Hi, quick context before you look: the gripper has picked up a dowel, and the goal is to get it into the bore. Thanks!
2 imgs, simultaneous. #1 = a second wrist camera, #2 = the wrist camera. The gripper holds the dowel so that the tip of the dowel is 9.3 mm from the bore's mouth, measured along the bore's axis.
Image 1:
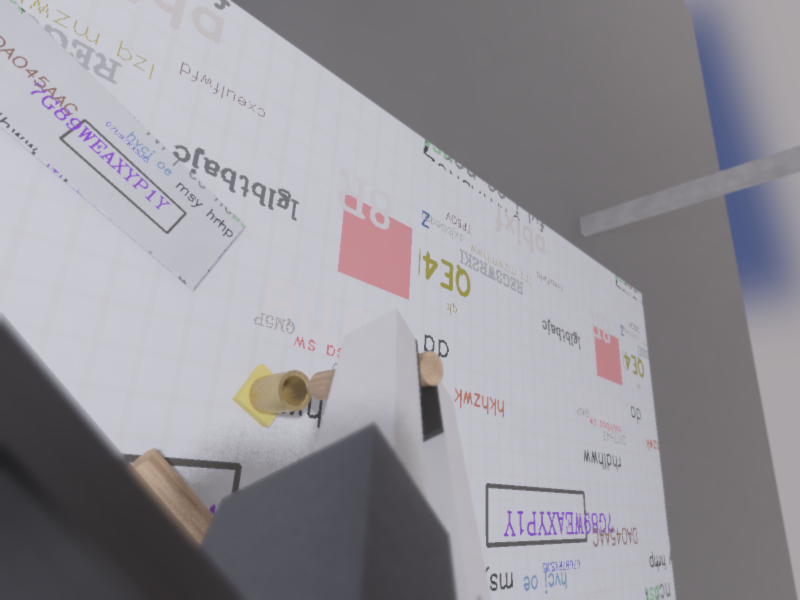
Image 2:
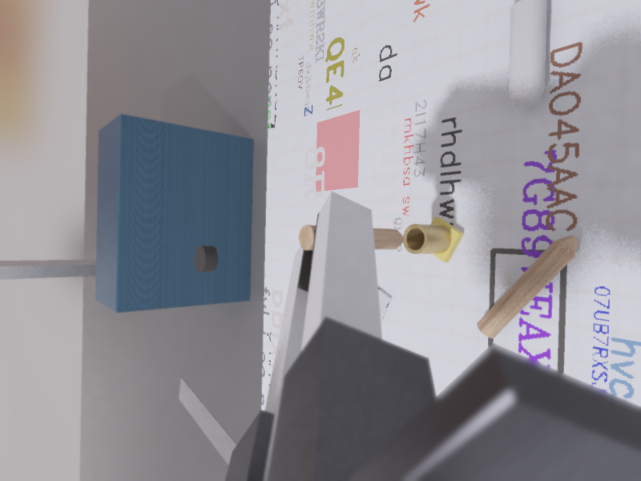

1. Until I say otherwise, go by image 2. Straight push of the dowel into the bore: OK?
Yes. It's lined up and straight, so guide it straight in.
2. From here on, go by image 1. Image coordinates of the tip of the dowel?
(310, 387)
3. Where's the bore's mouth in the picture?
(295, 390)
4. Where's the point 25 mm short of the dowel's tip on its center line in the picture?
(360, 379)
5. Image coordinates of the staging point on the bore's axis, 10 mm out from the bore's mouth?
(312, 387)
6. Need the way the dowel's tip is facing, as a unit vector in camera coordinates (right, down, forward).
[-0.71, 0.21, 0.67]
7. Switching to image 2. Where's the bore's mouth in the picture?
(414, 238)
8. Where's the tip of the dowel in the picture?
(401, 239)
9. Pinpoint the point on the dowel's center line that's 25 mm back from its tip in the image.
(362, 238)
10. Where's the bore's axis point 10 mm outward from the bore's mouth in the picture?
(400, 238)
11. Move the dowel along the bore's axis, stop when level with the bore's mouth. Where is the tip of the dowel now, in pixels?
(414, 239)
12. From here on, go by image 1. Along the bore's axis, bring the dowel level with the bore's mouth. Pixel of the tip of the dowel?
(294, 389)
